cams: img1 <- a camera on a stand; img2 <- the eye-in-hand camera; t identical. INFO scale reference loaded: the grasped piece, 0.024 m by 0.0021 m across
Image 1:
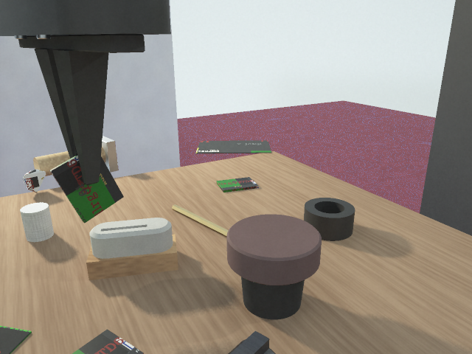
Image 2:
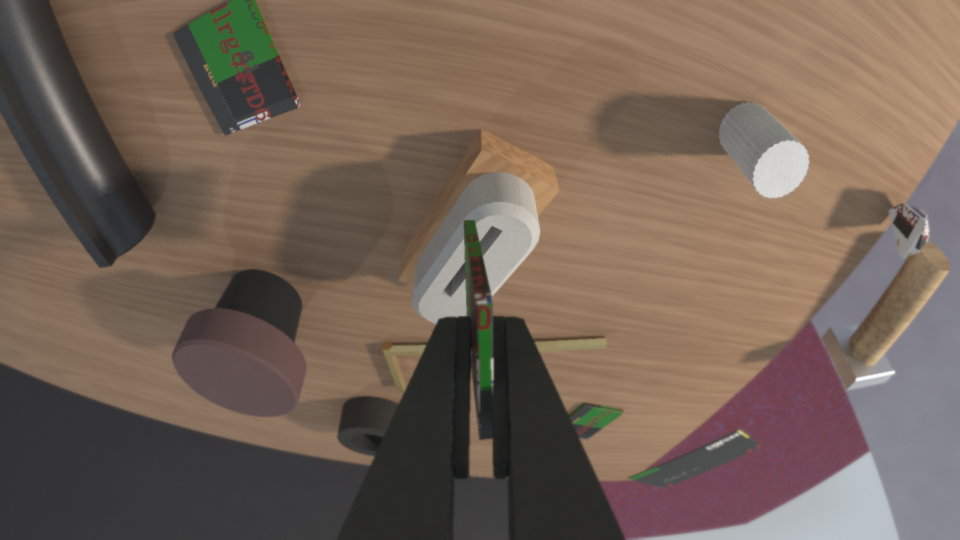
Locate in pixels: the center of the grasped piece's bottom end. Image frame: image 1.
(104, 209)
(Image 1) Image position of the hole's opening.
(124, 227)
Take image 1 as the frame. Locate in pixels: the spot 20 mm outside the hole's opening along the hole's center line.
(120, 194)
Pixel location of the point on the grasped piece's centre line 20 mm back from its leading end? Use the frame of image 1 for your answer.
(85, 178)
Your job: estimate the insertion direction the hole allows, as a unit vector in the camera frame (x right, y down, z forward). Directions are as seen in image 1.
[0.01, 0.94, 0.34]
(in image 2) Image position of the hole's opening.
(469, 264)
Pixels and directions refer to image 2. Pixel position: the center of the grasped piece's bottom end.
(470, 277)
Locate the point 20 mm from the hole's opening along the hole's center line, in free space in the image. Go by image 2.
(468, 331)
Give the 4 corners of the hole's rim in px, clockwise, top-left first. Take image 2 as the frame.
(491, 225), (503, 230), (451, 297), (440, 293)
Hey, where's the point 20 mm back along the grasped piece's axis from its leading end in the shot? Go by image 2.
(478, 332)
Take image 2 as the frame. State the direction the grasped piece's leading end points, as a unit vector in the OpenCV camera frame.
[-0.08, -0.43, 0.90]
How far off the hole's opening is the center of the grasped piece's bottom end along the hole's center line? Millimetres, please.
14.0 mm
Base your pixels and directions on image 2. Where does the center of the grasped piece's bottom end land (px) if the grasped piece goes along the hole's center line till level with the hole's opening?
(471, 232)
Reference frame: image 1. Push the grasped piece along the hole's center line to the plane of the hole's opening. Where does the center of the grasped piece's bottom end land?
(107, 233)
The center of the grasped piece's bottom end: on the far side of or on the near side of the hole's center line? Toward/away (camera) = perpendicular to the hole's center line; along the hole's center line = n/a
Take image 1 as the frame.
near side
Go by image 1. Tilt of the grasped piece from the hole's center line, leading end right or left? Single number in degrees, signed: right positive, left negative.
20
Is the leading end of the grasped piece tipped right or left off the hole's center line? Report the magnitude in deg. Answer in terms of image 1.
right, 20°
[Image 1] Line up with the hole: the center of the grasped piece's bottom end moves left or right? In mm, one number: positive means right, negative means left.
9.0
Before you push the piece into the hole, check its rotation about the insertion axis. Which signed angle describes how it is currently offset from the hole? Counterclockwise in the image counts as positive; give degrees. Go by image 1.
+30°
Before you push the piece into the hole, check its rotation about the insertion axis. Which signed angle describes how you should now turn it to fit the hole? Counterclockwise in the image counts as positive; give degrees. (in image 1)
-30°
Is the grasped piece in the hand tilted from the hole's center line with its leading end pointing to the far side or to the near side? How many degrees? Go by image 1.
far side, 3°
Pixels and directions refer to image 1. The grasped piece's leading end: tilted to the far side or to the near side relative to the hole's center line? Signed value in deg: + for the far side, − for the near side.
3
